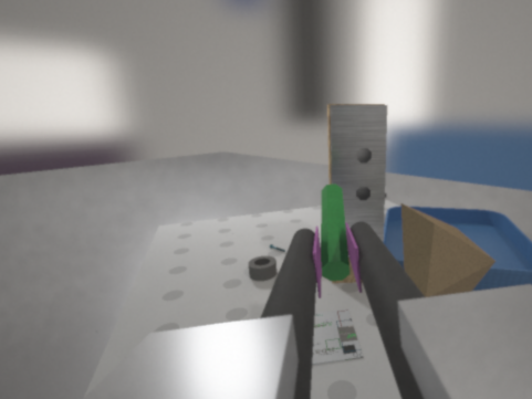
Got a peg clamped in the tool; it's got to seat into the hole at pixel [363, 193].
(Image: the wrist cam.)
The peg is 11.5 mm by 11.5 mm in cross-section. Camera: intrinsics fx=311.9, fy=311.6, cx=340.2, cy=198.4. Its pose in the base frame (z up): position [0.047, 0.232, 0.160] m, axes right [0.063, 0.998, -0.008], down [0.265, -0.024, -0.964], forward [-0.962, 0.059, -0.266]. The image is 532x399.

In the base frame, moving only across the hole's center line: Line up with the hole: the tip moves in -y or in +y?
+y
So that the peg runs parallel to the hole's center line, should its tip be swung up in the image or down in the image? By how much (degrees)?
20° down
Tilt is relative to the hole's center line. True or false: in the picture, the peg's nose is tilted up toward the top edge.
True
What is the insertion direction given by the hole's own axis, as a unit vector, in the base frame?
[-1.00, 0.00, 0.00]
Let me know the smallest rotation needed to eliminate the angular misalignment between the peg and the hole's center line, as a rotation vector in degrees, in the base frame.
[0, -20, 1]
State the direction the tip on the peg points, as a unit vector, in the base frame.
[-0.94, 0.01, 0.33]
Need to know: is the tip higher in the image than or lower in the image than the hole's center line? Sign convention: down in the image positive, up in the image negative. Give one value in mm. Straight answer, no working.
-22.5
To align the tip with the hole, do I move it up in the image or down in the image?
down
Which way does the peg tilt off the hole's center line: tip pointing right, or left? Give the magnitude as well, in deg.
1° right
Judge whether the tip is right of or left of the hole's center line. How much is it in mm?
29.3 mm left
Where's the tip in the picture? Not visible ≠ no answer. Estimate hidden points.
(332, 192)
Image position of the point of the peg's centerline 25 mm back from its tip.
(333, 221)
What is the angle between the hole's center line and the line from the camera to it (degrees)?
16
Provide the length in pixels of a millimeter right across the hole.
1.2
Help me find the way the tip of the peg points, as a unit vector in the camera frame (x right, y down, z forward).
[-0.05, -0.57, 0.82]
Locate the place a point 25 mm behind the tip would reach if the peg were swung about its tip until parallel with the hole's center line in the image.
(333, 205)
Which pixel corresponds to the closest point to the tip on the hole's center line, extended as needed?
(383, 229)
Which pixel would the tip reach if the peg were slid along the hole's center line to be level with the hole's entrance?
(328, 167)
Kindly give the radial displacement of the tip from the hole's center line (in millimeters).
37.0
